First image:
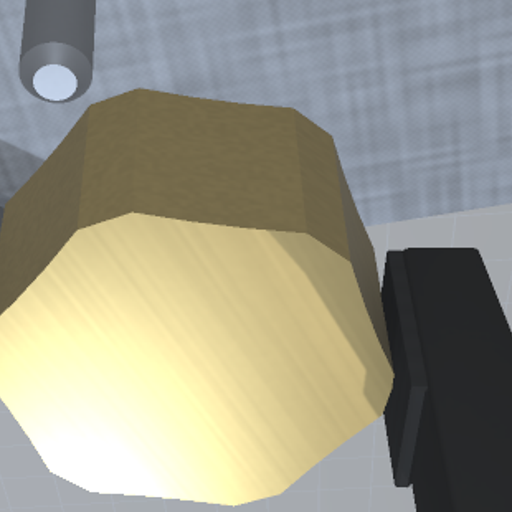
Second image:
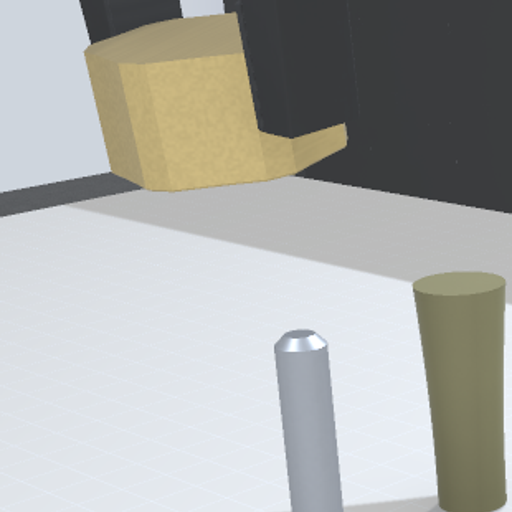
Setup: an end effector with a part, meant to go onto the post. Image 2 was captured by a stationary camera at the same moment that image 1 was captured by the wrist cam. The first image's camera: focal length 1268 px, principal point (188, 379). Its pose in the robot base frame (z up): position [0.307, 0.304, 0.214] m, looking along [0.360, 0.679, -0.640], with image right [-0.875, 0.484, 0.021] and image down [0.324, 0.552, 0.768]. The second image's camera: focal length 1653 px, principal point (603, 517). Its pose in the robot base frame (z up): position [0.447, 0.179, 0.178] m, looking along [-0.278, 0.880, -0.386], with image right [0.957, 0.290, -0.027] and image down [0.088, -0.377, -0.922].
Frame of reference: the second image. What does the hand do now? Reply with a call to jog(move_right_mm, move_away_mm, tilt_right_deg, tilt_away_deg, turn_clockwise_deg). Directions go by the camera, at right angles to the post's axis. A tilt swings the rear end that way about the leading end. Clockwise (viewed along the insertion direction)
jog(6.1, -9.9, 5, 4, 0)
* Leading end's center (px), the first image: (188, 243)
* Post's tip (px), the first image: (55, 82)
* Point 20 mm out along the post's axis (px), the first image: (43, 236)
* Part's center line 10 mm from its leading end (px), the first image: (188, 326)
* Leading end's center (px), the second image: (231, 157)
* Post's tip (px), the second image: (299, 333)
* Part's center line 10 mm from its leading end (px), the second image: (215, 78)
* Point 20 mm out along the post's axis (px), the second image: (283, 175)
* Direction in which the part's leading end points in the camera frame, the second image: [0.09, 0.88, 0.46]
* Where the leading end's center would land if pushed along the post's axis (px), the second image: (249, 317)
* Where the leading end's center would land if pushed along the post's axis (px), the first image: (183, 82)
